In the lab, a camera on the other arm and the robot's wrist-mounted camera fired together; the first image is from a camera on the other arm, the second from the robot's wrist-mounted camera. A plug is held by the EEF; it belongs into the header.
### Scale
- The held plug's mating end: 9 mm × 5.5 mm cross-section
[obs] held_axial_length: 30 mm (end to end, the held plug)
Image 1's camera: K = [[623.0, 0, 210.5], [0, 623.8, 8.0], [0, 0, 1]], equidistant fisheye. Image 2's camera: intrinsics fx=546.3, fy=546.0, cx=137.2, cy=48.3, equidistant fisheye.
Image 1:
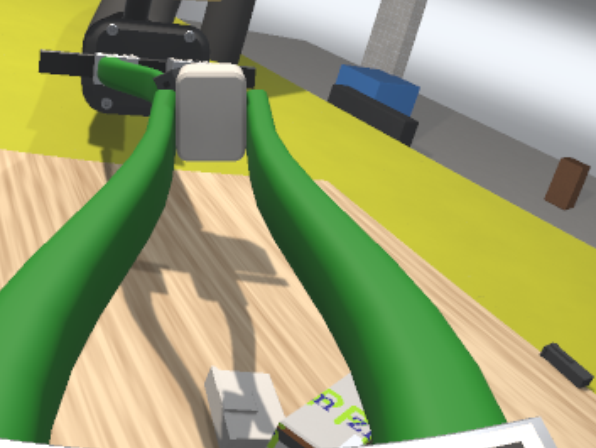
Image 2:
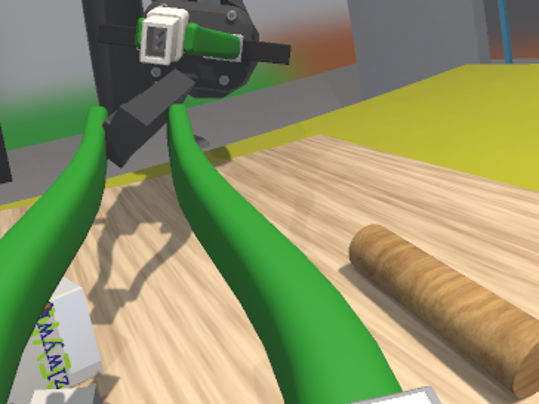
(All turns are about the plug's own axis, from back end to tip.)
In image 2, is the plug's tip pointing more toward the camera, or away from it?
Away
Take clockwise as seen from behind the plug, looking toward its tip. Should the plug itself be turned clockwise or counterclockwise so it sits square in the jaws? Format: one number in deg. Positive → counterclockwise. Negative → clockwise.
+30
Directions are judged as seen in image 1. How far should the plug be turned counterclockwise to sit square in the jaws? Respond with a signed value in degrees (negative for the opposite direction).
-30
